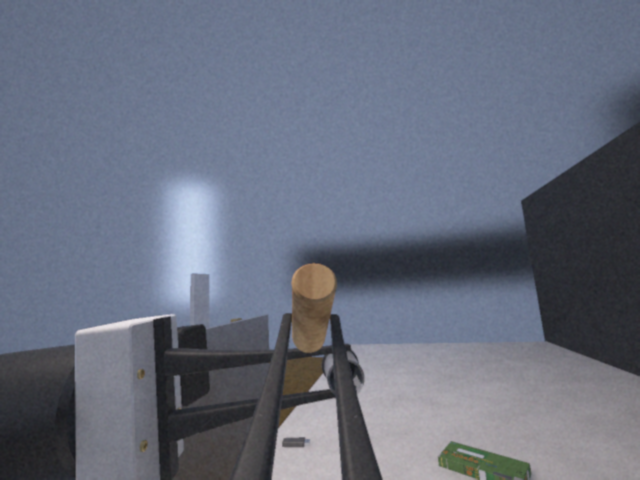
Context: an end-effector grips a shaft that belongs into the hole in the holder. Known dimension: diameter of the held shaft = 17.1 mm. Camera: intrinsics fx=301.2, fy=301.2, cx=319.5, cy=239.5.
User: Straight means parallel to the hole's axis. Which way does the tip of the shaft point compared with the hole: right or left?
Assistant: Left

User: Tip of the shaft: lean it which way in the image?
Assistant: Right

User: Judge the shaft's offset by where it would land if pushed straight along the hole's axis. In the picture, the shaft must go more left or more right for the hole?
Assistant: More right

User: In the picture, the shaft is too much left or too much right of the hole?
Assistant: Too much left

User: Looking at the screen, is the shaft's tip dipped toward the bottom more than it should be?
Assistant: Yes

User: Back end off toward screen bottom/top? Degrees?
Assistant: Toward screen top, 31°

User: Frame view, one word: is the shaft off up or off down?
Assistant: up

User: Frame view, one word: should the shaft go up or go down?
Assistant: down

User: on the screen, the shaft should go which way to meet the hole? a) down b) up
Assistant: a
